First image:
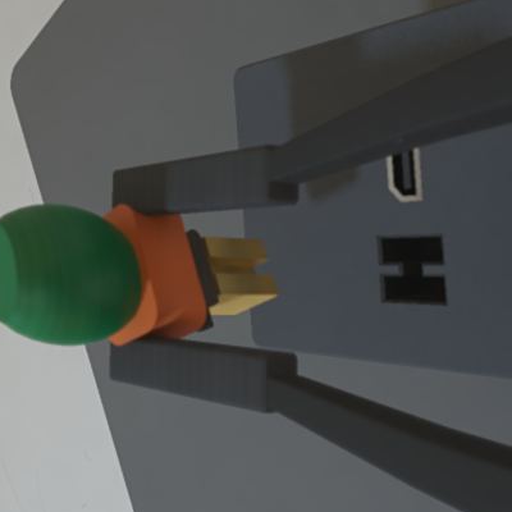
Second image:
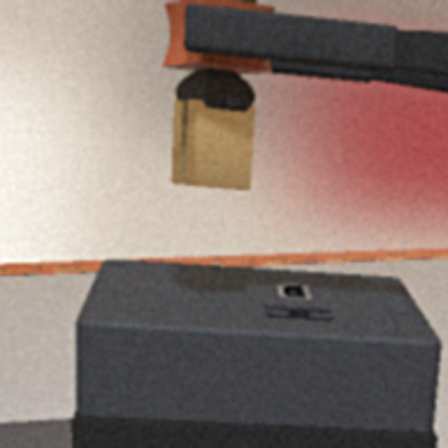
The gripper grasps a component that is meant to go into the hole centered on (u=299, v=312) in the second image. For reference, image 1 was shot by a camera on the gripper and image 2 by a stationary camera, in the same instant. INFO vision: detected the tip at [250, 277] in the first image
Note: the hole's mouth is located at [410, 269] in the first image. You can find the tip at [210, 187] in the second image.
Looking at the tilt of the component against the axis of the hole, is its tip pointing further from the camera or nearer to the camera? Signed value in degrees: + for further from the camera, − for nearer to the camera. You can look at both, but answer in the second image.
-6
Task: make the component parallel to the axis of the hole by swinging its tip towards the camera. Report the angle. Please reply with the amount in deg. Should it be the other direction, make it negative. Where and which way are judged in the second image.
-6
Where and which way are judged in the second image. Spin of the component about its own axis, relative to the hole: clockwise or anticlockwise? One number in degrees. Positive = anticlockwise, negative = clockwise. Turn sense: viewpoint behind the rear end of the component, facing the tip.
22
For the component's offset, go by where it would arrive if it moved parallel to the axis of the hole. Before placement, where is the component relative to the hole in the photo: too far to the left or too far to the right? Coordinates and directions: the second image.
It's too far to the left.
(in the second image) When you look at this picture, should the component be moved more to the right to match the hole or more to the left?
right
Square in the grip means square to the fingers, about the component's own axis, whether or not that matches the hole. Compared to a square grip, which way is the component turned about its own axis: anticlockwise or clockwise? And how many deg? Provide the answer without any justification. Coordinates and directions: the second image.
Anticlockwise, 22°
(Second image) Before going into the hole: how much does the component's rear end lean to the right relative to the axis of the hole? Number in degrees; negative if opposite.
1
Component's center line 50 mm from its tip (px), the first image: [45, 273]
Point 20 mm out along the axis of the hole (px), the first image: [342, 279]
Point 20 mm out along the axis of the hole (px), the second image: [304, 213]
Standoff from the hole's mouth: 23.7 mm
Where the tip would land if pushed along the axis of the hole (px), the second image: [206, 306]
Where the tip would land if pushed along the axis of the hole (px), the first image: [329, 267]
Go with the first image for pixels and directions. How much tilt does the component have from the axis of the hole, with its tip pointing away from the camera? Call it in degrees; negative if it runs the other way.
2
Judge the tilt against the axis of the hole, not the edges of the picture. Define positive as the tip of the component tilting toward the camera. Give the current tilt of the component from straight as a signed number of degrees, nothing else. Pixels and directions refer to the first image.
-2
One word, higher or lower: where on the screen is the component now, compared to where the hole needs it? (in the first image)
higher
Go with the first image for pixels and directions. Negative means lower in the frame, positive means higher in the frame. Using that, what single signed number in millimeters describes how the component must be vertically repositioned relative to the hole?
-2.7 mm
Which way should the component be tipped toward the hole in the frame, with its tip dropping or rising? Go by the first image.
rising
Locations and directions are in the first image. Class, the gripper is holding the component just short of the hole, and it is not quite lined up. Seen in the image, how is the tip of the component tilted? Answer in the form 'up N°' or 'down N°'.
down 6°
